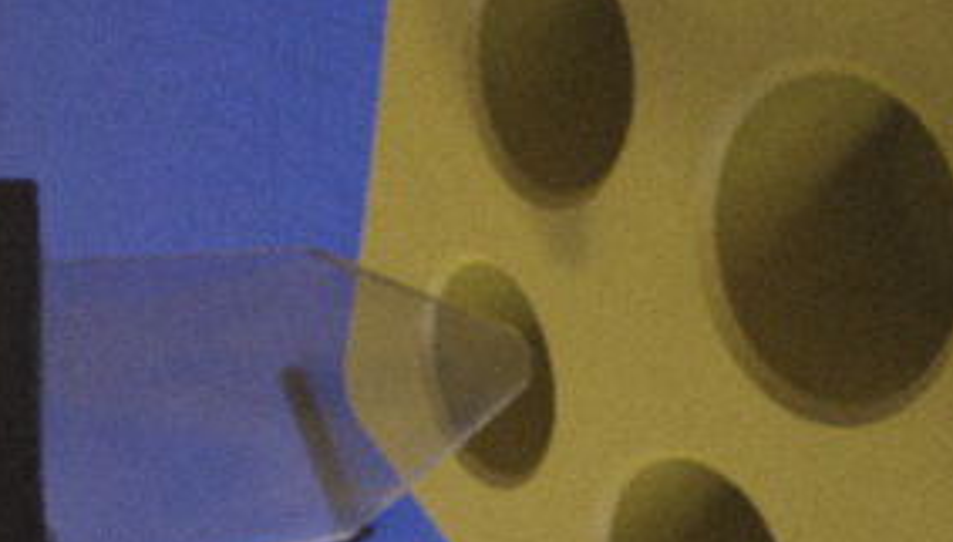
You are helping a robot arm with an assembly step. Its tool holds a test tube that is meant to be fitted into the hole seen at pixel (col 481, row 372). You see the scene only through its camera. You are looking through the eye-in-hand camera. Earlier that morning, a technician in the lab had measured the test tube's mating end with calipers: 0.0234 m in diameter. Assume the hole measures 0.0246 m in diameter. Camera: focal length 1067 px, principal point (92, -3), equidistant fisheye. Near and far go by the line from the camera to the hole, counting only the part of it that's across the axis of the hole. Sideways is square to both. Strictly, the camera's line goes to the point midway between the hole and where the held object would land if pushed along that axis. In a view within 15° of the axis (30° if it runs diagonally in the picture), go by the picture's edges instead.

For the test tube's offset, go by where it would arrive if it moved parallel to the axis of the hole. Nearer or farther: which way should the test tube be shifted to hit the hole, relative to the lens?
Farther
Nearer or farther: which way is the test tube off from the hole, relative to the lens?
Nearer
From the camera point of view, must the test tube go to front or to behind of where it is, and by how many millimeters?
To behind, 21.9 mm
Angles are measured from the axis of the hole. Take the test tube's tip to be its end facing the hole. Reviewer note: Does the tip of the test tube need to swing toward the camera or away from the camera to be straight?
The tip needs to swing 9° toward the camera.
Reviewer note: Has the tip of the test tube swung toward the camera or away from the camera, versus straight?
The tip has swung 9° away from the camera.
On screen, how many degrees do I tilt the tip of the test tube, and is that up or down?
4°, up
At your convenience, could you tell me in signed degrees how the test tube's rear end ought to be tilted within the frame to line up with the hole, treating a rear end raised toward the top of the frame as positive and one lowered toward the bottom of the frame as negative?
-4°
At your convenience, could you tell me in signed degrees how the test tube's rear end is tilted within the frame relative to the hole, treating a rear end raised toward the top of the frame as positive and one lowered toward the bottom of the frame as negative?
+4°
